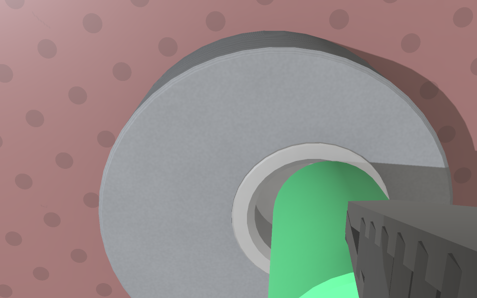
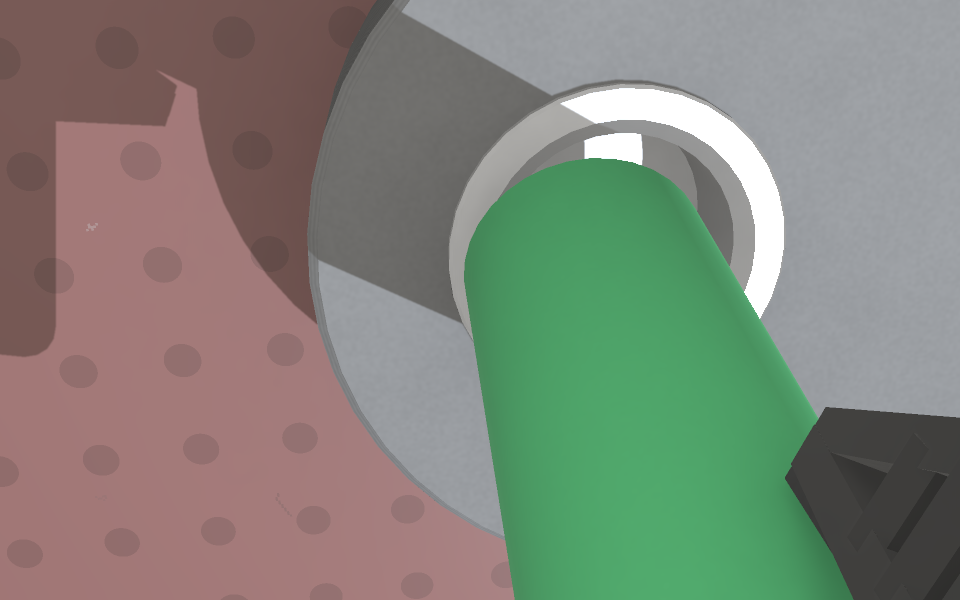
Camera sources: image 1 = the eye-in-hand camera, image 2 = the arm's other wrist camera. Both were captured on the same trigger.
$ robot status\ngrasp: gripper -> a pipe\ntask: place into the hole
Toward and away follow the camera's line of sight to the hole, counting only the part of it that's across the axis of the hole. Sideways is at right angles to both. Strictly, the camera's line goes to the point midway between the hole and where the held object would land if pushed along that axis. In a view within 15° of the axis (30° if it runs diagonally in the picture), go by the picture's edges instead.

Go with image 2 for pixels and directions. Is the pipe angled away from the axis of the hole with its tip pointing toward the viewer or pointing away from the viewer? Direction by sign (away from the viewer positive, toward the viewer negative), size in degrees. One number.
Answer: -10
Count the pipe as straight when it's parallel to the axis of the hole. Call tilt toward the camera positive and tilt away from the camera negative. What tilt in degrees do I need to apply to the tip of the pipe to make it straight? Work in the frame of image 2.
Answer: -10°
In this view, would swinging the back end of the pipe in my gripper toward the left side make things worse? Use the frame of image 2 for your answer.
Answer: Yes
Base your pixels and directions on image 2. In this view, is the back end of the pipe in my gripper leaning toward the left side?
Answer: Yes
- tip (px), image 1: (329, 216)
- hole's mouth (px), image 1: (310, 218)
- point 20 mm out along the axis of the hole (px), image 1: (323, 262)
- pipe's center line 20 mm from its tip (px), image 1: (338, 246)
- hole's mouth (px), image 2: (620, 257)
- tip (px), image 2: (585, 269)
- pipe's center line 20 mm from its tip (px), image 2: (623, 375)
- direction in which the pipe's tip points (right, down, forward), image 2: [-0.10, -0.55, 0.83]
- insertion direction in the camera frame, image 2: [-0.09, -0.37, 0.92]
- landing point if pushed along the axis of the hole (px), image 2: (580, 260)
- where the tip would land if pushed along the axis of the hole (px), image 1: (327, 210)
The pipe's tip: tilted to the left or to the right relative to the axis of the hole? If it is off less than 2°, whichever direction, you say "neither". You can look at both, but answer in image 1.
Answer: neither
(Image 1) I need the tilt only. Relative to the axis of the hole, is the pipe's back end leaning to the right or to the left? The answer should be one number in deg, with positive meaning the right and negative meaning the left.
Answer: -1
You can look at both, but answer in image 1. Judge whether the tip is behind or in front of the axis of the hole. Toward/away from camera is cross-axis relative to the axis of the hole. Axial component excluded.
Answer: in front
